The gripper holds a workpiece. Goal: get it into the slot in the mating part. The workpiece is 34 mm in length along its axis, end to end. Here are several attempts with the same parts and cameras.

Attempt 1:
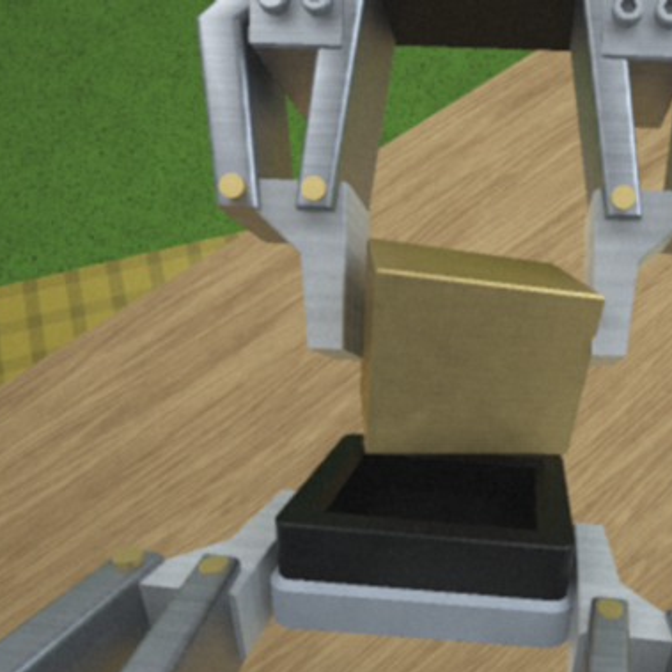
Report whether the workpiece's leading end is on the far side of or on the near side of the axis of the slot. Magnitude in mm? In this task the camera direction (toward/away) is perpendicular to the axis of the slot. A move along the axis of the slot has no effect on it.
Far side, 4.0 mm
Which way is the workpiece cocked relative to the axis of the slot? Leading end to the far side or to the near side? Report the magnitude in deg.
Far side, 5°

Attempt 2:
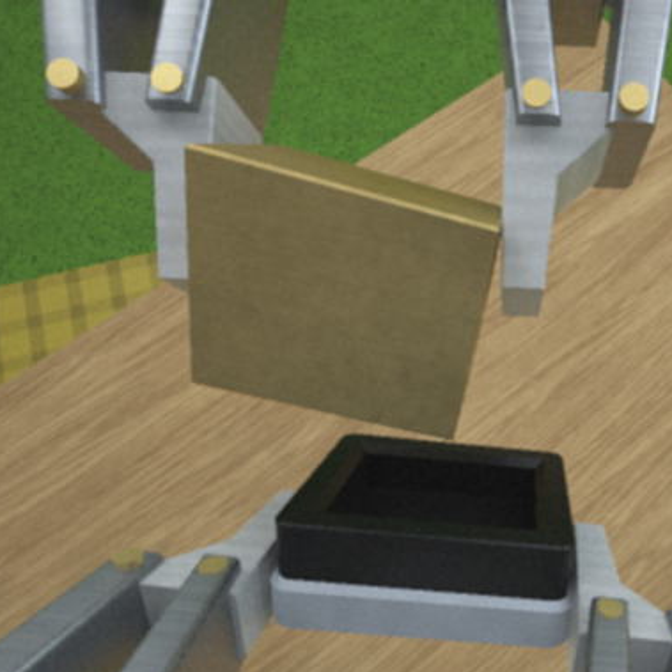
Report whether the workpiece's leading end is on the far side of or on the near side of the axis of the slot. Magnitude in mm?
Near side, 8.7 mm
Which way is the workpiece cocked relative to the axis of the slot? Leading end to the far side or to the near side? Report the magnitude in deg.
Far side, 8°

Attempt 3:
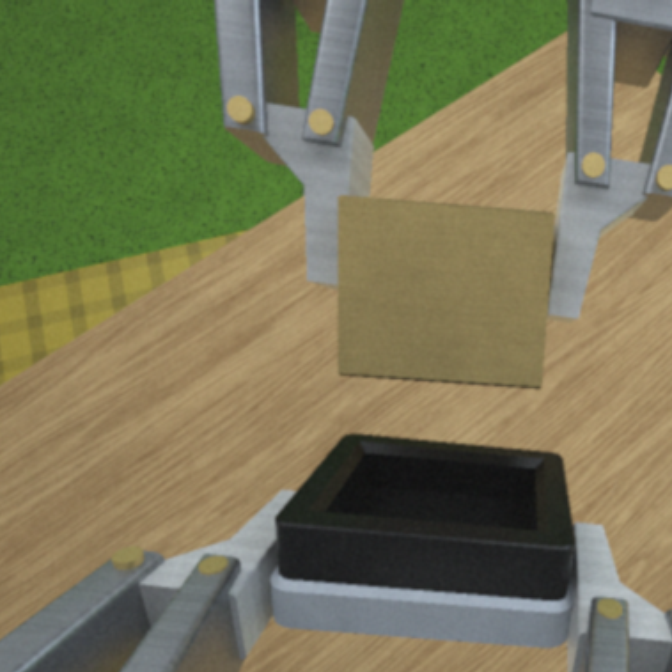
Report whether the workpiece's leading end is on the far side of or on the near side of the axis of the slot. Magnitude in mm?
Far side, 11.9 mm
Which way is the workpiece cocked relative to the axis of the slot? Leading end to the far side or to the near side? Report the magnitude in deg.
Near side, 9°

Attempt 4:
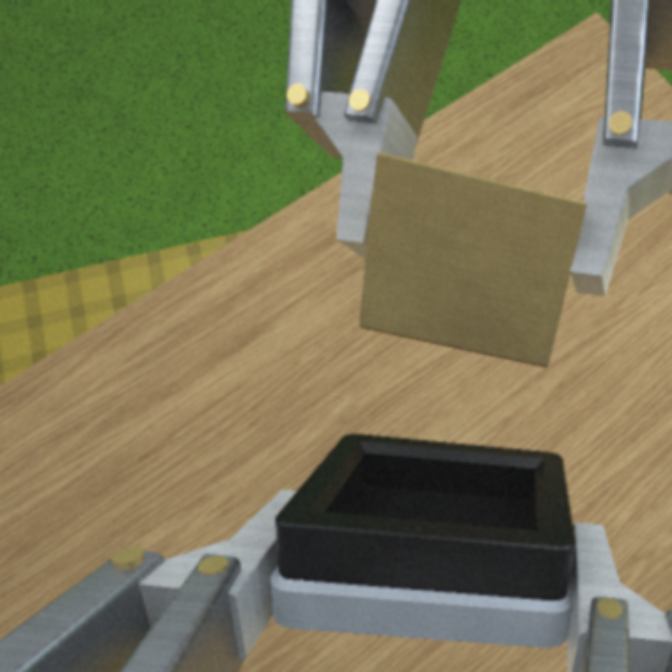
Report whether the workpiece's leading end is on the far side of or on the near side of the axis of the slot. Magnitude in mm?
Far side, 20.7 mm
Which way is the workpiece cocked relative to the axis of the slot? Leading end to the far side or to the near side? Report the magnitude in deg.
Far side, 1°

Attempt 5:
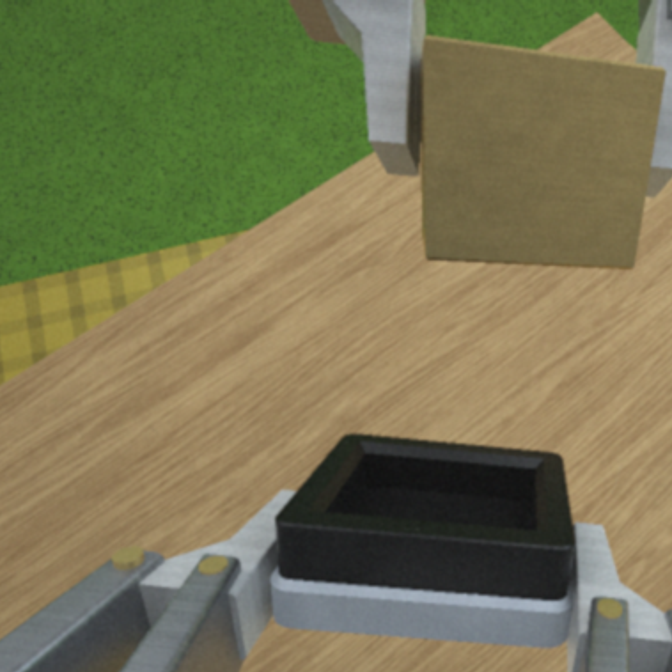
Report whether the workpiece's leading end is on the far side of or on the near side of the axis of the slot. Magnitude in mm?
Far side, 13.8 mm
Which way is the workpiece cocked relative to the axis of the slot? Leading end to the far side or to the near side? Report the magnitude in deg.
Far side, 6°

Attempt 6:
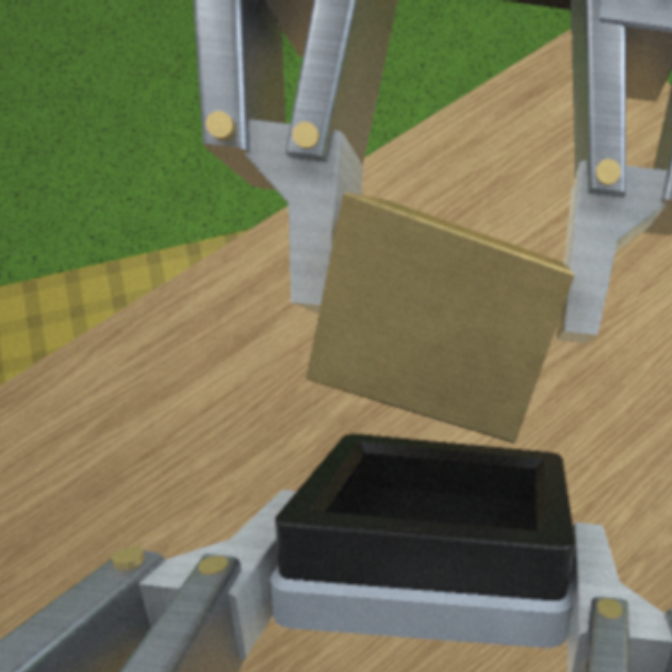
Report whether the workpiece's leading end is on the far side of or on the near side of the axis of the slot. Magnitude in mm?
Far side, 4.7 mm

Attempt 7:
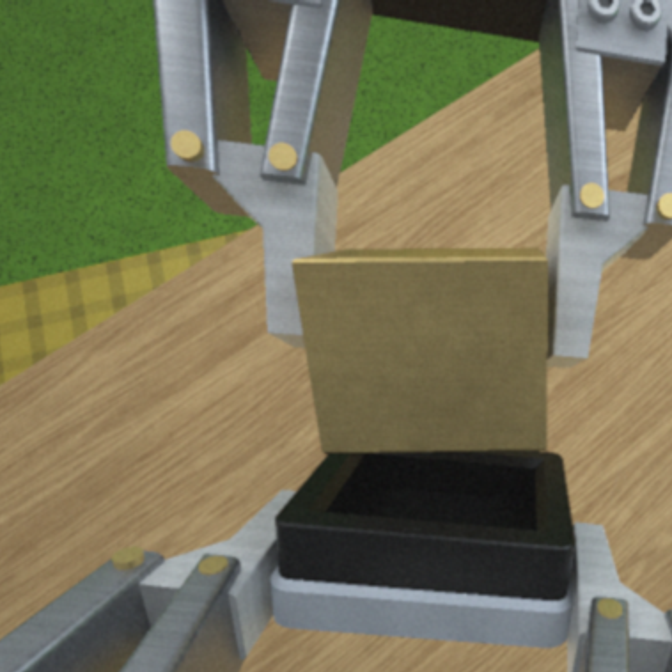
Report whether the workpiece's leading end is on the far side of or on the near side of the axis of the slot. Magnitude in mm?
Near side, 2.6 mm

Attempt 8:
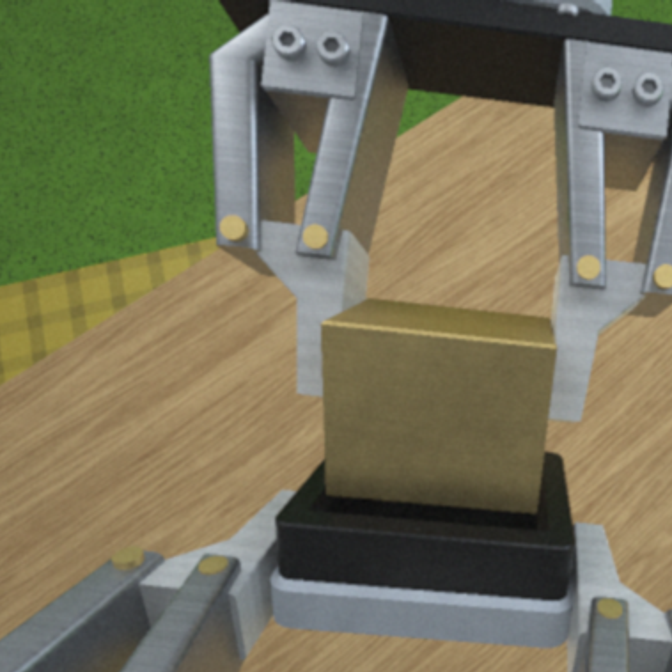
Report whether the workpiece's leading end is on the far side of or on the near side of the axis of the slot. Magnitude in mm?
0.0 mm
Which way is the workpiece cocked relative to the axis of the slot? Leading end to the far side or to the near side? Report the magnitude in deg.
0°
